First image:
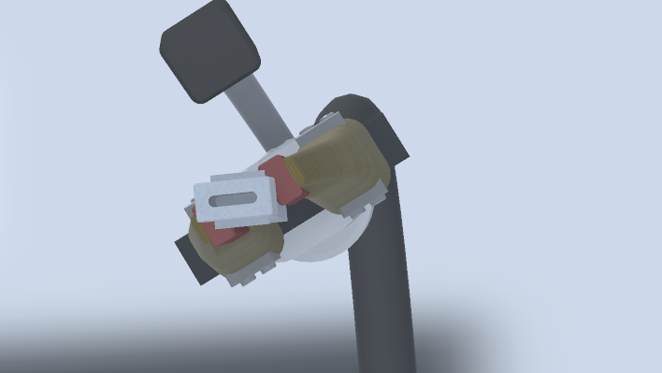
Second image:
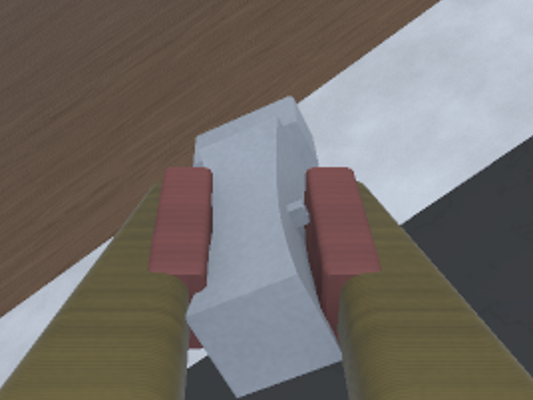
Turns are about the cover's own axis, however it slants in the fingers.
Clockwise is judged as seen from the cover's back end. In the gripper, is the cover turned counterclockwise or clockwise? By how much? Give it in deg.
counterclockwise, 26 degrees

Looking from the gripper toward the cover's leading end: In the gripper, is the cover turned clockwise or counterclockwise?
counterclockwise

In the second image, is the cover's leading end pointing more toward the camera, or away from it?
away

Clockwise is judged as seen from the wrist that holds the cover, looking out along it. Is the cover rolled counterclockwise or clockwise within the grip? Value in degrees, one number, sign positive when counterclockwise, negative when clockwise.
26

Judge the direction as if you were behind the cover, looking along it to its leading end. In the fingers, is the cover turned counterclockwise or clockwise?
counterclockwise
